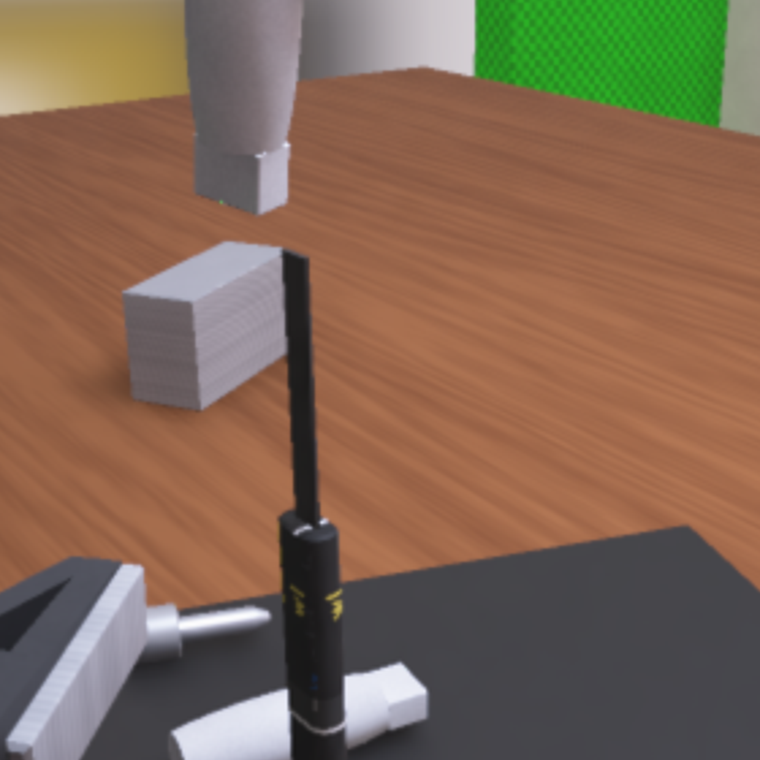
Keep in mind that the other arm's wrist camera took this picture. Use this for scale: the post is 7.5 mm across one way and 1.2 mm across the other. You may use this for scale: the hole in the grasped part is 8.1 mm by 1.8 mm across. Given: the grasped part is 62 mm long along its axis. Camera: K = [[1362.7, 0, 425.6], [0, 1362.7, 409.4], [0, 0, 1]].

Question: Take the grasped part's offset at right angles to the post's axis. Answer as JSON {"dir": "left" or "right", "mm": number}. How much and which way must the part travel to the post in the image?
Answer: {"dir": "right", "mm": 8.7}
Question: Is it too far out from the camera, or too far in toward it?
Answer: Too far out from the camera, 12.9 mm.
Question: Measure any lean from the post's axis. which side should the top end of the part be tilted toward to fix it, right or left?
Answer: left
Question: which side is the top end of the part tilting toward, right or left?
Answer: right
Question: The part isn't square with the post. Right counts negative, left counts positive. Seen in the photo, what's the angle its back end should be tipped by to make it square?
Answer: 4.4°
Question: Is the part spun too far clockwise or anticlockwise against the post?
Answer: anticlockwise
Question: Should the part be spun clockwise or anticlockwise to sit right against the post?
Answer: clockwise
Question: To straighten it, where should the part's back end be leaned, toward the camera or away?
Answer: It should be leaned away from the camera.
